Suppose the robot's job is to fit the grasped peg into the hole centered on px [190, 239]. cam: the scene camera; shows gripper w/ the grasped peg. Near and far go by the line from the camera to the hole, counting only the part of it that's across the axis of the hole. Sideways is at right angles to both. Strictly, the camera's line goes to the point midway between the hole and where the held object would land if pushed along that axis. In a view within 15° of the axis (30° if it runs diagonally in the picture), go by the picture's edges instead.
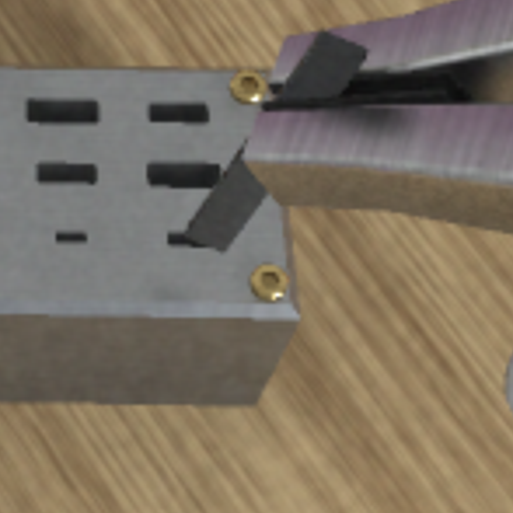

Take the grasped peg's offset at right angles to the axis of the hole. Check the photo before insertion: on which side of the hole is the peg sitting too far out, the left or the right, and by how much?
The right, 2 mm

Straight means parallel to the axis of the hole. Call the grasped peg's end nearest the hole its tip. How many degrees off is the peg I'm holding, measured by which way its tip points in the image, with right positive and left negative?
-6.1°

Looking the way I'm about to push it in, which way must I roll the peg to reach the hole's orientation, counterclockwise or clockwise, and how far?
Counterclockwise, 22.2°.

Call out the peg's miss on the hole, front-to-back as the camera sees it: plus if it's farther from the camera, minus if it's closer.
-6 mm

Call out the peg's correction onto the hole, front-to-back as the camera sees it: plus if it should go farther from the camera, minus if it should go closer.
+6 mm
